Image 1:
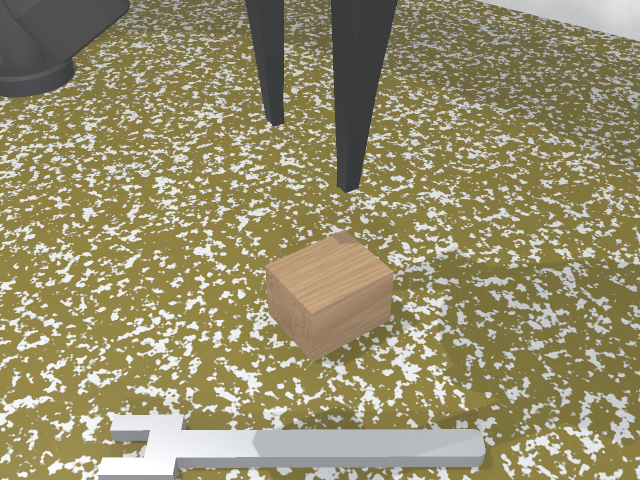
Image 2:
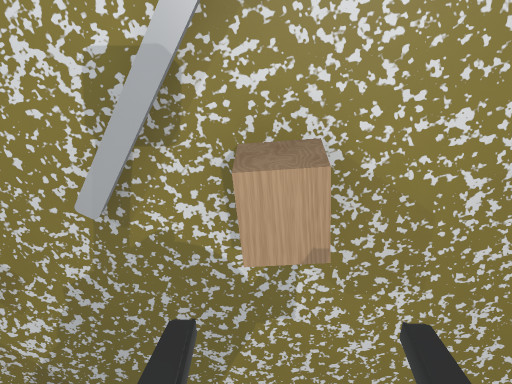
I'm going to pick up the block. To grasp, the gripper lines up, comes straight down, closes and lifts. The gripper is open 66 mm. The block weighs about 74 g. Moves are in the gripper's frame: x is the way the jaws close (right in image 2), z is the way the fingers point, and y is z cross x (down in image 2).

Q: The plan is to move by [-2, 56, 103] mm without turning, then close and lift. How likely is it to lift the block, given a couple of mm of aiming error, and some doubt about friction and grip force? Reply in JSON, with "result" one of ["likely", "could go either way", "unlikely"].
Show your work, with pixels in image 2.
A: Open fingertips: [228, 263] and [332, 264]
Their height above the table: 23 mm
Way in: clear.
Between the pads: nothing. They close 8 mm to the side of it.
Answer: {"result": "unlikely"}
